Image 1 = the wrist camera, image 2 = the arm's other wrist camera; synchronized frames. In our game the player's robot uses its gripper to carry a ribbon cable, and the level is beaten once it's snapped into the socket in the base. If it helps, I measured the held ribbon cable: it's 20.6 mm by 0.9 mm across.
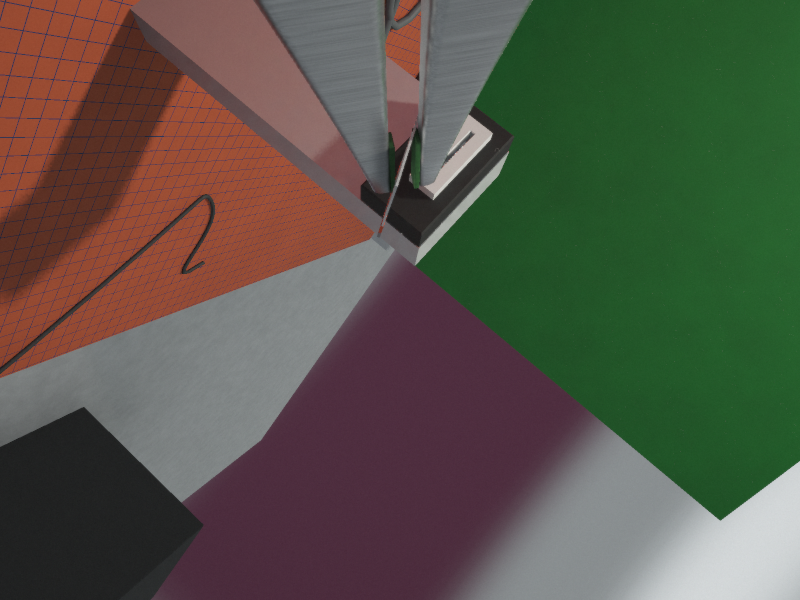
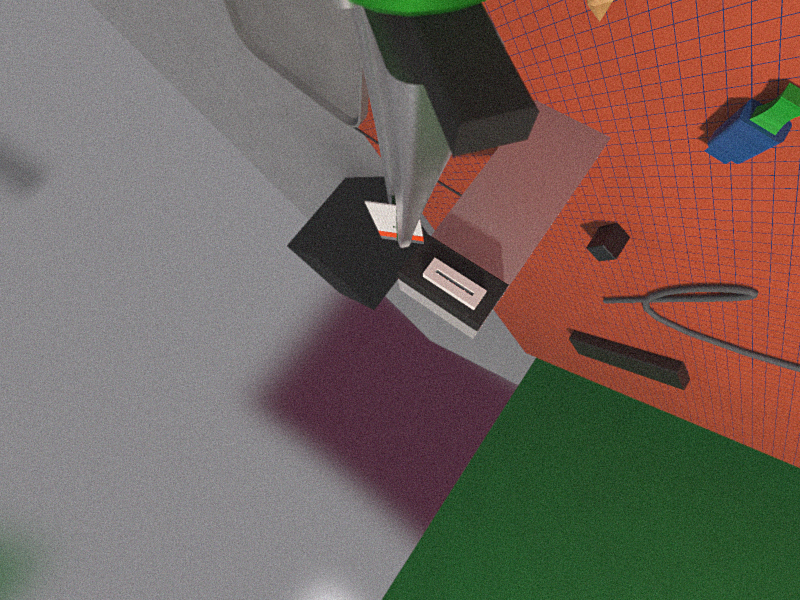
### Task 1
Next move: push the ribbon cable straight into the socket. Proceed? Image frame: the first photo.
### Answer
No. Tilt the ribbon cable's tail end 6° left and 3° to the far side, pivoting on its tip. Turn it 25° clockwise, as seen from its tail end. Shift the ribbon cable 16.5 mm right and 26.1 mm to the far side. Then push it straight in.
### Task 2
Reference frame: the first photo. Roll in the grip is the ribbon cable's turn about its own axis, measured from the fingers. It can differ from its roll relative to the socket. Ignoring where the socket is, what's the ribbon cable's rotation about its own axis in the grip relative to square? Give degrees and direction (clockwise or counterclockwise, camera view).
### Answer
28° clockwise
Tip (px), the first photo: [388, 206]
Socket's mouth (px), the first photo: [451, 153]
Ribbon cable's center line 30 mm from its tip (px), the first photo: [403, 163]
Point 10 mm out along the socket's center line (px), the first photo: [456, 137]
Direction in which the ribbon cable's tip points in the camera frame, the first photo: [-0.15, 0.21, 0.97]
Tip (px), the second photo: [402, 240]
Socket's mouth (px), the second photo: [454, 282]
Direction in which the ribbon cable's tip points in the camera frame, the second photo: [0.12, 0.19, 0.97]
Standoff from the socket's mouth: 8.0 mm
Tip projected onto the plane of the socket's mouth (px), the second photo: [403, 247]
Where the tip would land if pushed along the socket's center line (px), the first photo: [387, 216]
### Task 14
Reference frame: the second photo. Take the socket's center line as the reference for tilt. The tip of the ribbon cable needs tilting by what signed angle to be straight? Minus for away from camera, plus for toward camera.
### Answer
+6°
